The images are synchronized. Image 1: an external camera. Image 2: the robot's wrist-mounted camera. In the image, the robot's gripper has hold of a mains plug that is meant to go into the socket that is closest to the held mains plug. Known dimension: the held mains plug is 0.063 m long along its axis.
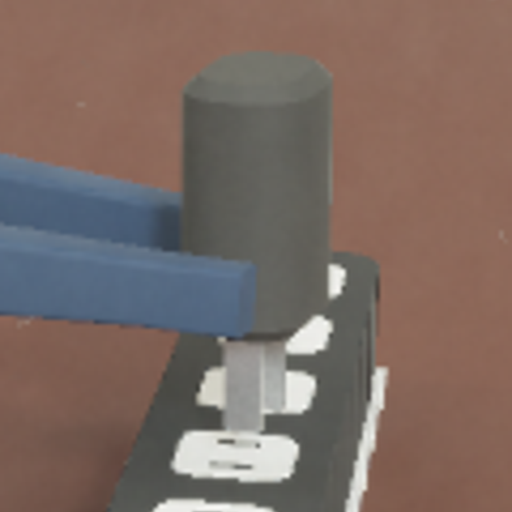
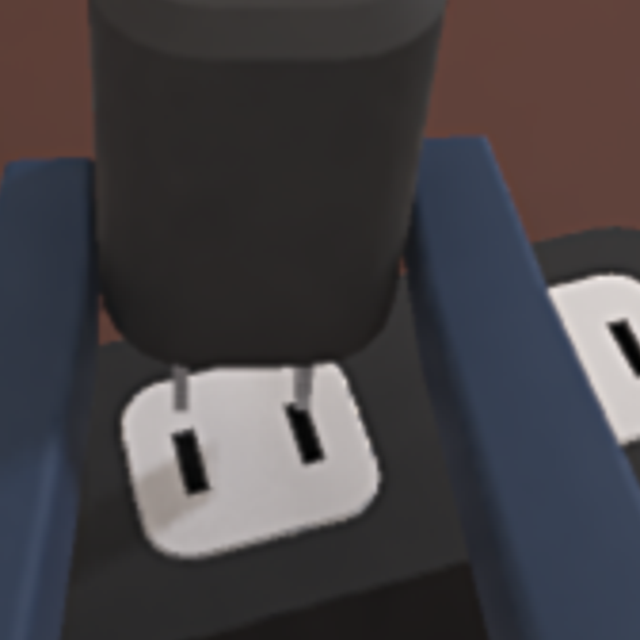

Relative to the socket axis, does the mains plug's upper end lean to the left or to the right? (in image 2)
Right

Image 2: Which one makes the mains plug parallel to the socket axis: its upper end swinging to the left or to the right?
Left

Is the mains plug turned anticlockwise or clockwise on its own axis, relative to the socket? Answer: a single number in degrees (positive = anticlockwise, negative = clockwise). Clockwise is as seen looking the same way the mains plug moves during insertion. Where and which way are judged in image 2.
-13

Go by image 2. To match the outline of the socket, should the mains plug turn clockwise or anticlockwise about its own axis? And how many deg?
13 deg anticlockwise

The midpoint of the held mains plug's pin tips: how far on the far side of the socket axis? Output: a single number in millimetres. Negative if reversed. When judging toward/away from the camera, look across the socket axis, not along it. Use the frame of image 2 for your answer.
3.0

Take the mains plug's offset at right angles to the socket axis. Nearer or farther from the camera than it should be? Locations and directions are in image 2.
farther

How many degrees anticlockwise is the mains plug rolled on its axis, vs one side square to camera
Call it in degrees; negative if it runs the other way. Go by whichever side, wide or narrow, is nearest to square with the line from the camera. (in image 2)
5

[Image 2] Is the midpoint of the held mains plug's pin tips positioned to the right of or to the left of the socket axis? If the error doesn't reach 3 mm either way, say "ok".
ok

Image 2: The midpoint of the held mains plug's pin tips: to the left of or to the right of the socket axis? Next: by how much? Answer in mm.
0.8 mm left
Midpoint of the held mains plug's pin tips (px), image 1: [254, 420]
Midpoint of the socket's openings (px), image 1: [235, 454]
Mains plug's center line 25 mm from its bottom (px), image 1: [256, 283]
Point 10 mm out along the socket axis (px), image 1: [237, 399]
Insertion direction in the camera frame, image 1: [0.00, 0.96, 0.27]
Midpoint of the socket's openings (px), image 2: [247, 446]
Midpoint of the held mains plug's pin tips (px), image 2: [240, 386]
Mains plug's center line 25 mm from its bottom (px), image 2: [249, 237]
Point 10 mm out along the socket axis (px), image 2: [247, 392]
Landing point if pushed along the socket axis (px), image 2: [240, 421]
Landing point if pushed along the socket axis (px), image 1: [253, 455]
